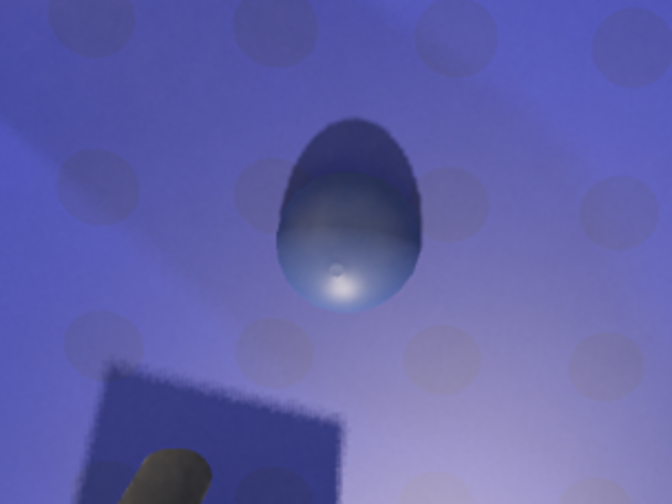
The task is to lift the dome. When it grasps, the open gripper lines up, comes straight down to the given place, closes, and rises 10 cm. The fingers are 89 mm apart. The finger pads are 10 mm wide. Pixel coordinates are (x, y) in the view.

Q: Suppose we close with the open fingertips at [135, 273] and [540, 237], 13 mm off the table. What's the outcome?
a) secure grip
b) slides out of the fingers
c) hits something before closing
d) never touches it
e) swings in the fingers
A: b
